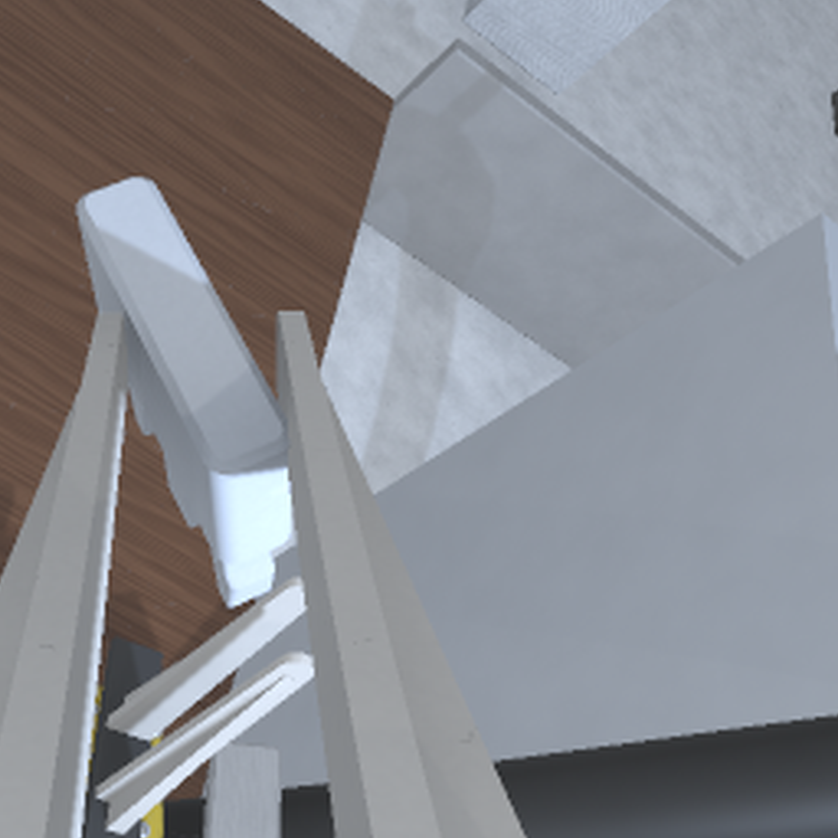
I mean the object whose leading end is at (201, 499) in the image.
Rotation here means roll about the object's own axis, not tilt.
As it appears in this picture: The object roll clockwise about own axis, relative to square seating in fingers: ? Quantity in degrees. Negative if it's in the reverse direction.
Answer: -23
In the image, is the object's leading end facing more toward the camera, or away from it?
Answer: away
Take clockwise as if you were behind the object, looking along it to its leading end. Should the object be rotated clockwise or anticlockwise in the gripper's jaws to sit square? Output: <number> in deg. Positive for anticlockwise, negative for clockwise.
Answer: -23
